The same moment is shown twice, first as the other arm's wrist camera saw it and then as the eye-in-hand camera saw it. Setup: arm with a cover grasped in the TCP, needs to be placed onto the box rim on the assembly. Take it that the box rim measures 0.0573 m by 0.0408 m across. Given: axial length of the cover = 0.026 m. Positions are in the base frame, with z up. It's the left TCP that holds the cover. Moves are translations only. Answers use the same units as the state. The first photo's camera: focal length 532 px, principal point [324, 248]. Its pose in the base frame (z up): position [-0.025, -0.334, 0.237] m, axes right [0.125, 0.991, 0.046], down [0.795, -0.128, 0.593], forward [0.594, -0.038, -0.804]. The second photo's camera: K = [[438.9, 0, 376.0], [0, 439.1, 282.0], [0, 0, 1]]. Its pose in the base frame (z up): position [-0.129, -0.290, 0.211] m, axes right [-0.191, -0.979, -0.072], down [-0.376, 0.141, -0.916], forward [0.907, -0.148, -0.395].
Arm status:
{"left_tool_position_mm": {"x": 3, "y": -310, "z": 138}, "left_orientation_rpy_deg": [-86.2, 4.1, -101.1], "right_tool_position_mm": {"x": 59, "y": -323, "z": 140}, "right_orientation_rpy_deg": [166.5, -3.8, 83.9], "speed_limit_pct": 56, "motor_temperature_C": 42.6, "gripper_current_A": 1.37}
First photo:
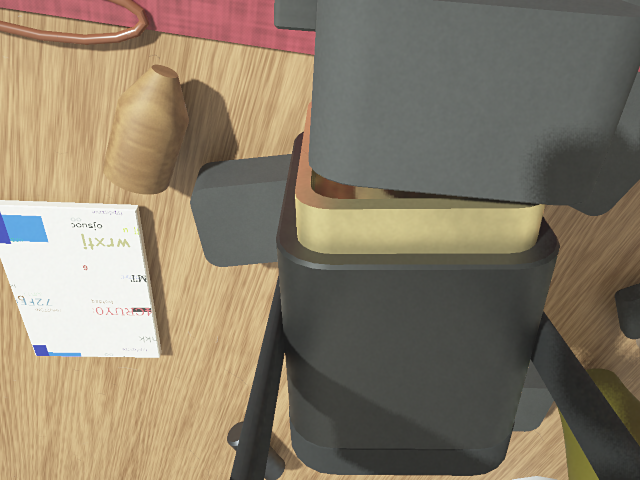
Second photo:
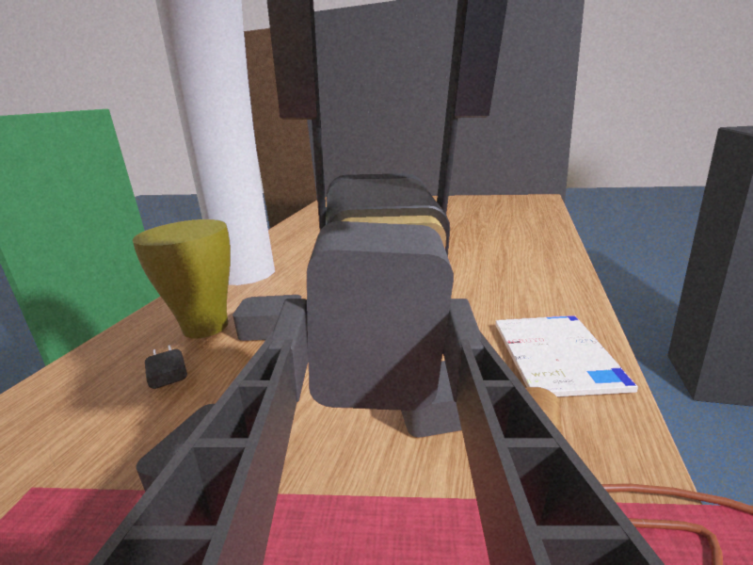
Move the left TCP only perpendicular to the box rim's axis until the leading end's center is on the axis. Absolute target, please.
{"x": 2, "y": -316, "z": 138}

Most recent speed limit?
56%

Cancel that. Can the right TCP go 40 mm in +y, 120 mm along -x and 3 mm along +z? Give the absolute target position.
{"x": -61, "y": -283, "z": 143}
